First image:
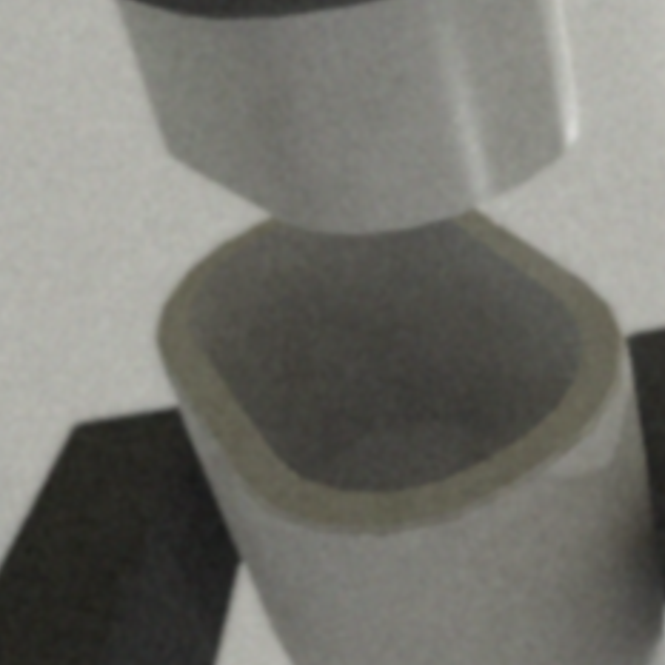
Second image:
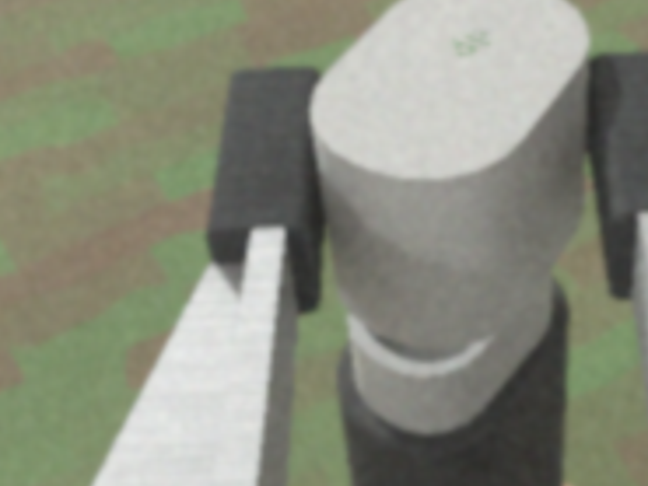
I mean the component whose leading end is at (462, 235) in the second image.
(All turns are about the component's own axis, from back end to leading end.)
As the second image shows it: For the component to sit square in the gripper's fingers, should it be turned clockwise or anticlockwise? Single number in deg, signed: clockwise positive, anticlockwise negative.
-32
